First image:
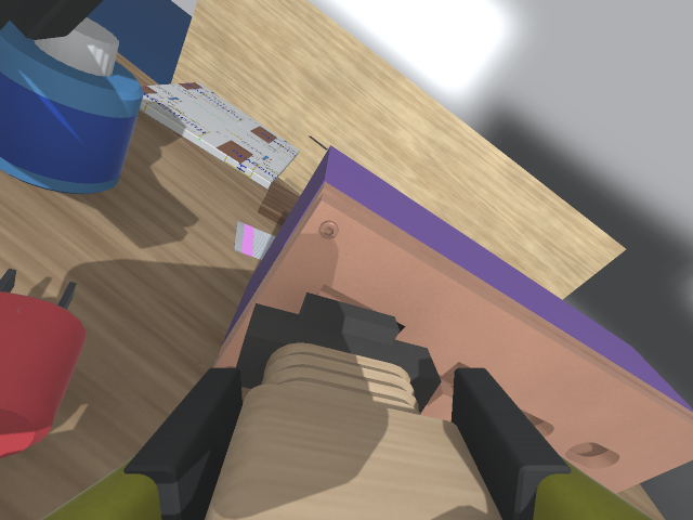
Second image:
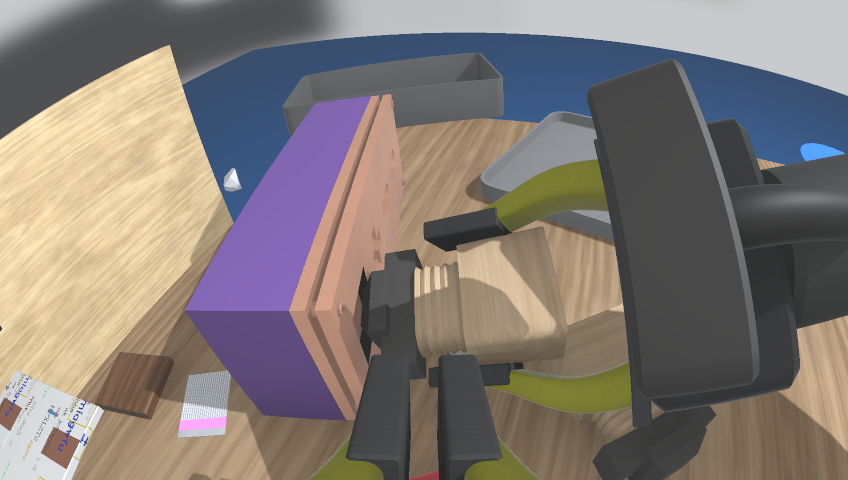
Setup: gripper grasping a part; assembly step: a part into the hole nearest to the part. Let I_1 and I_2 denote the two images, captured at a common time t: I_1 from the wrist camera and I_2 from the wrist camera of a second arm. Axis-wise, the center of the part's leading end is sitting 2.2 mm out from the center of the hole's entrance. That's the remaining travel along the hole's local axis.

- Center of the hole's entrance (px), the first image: (340, 336)
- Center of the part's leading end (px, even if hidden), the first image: (335, 329)
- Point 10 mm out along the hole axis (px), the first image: (339, 361)
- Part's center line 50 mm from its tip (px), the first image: (346, 510)
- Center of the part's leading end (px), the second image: (368, 317)
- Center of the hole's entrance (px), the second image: (365, 316)
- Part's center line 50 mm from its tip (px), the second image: (495, 301)
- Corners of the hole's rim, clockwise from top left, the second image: (363, 265), (375, 312), (368, 365), (352, 320)
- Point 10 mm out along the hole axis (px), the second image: (389, 315)
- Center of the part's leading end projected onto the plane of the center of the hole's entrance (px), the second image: (362, 317)
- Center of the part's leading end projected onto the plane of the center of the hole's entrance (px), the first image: (335, 324)
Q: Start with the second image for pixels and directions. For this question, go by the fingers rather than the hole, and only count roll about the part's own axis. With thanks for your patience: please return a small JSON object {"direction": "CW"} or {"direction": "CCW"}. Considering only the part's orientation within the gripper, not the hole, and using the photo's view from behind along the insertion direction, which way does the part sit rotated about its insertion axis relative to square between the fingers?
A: {"direction": "CW"}
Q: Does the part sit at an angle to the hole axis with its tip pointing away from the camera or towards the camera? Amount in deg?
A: Away, 5 degrees
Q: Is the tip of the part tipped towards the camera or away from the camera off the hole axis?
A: Away
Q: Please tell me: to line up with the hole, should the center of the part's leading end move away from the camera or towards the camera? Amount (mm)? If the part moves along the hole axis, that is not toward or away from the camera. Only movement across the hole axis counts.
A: Away, 5 mm
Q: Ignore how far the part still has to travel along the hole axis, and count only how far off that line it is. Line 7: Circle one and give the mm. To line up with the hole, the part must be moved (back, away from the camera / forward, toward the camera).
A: Back, away from the camera, 5 mm
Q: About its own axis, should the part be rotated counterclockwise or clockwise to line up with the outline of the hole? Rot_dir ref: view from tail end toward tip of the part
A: Clockwise
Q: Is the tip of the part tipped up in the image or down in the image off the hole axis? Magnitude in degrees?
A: Down, 5 degrees
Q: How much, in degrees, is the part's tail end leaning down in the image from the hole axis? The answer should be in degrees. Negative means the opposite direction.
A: -5
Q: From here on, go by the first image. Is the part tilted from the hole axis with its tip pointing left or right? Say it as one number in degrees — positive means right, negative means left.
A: -4
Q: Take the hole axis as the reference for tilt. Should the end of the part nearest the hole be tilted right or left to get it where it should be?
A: right
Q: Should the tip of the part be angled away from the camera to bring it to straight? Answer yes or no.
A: no
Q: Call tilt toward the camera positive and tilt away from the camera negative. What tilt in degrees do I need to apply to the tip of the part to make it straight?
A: +6°
